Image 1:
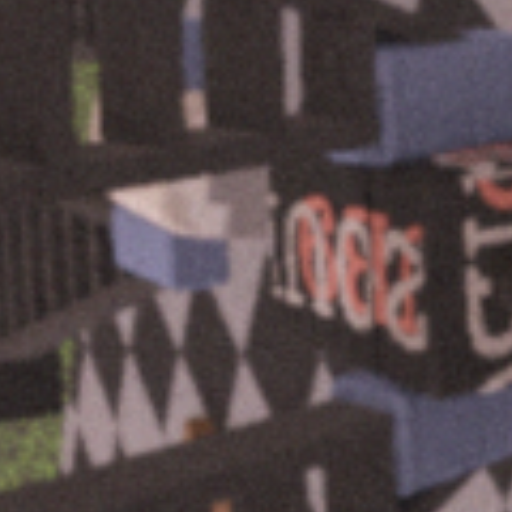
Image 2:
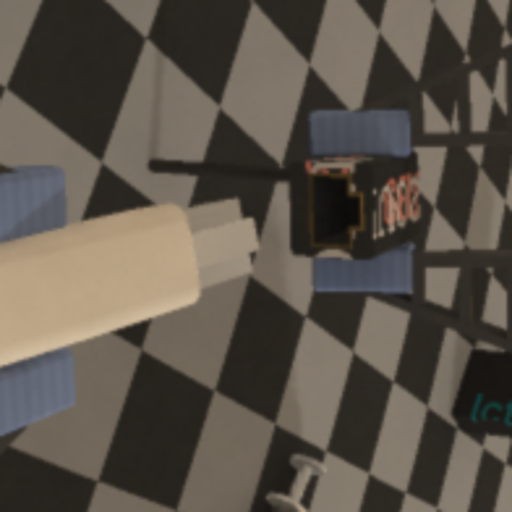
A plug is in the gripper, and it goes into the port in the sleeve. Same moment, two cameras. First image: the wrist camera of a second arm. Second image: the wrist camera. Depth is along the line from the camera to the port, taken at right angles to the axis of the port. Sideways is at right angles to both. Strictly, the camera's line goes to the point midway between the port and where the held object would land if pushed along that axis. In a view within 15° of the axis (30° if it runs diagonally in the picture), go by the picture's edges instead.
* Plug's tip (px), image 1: (261, 185)
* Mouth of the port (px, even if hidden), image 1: (357, 227)
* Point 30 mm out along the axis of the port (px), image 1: (208, 181)
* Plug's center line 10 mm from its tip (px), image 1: (234, 175)
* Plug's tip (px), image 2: (230, 236)
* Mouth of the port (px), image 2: (330, 210)
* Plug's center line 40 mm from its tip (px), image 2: (32, 292)
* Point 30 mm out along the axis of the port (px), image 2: (248, 237)
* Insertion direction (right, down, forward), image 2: [0.57, -0.03, 0.82]
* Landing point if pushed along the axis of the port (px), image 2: (307, 212)
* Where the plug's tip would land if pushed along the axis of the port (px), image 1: (404, 226)
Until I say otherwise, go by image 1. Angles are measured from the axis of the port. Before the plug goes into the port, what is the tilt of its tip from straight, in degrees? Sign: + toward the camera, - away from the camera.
+10°
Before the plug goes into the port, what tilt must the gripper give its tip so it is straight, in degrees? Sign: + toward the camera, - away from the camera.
-10°
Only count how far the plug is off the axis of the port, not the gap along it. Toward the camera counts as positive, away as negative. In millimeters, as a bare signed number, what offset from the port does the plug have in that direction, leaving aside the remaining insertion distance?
-5
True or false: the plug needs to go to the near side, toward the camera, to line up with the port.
True
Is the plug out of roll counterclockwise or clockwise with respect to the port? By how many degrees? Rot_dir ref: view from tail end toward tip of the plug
Counterclockwise, 11°
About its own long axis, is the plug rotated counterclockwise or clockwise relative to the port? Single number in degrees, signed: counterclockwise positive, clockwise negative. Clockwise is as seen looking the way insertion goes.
+11
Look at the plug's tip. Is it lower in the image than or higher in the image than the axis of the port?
Higher
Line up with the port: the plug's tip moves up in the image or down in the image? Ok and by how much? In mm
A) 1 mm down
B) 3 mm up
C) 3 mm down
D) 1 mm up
A
